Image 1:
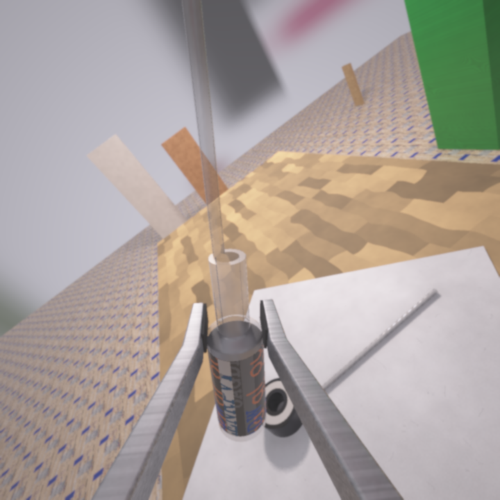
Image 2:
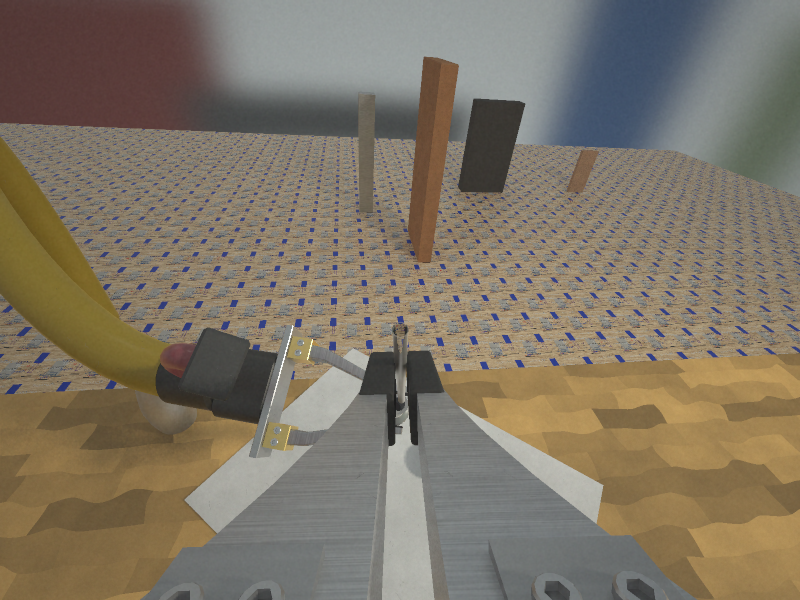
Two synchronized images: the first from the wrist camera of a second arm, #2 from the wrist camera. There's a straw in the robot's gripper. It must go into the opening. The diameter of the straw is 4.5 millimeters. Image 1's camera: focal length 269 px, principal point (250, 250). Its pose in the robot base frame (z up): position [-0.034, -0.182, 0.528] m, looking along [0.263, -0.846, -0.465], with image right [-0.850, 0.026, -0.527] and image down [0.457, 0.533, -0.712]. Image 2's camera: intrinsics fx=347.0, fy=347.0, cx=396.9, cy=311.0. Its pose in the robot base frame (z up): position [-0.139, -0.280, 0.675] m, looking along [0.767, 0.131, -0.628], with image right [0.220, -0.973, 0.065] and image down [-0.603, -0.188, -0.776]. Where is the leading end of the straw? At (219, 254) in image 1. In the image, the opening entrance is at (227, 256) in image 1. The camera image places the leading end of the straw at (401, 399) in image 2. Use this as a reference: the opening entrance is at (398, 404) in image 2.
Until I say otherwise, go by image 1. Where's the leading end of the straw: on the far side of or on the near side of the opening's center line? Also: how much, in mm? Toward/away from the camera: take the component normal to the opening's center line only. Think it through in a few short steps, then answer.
Tip at (219, 254), opening at (227, 256)
Gap along the axis ≈ 0.3 mm
Pushed straight in, it lands at (219, 255)
Its miss has a component of 2.0 px to the far side
Scale that way ≈ 1.18 px/mm
Offset = 2.0 / 1.18 = 1.7 mm
=> 1.7 mm to the far side
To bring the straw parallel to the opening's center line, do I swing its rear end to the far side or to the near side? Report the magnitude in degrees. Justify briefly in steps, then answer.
If it were straight, the straw would be seen about 65° from end-on
It's seen about 60° from end-on
Its rear end leans 65 - 60 = 5° to the near side, so its tip points to the far side
=> 5 degrees to the far side
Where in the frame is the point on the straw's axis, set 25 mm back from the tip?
(211, 186)
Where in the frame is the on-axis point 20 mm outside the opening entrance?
(222, 201)
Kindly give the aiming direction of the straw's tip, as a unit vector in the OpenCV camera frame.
[0.04, 0.87, 0.50]
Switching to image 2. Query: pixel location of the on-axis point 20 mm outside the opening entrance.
(401, 400)
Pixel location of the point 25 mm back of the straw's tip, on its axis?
(401, 394)
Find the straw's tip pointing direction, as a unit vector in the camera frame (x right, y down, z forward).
[0.01, 0.37, 0.93]
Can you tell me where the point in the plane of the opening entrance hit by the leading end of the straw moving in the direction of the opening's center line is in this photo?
(401, 399)
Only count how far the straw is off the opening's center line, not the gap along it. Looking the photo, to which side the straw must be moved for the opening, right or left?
Left
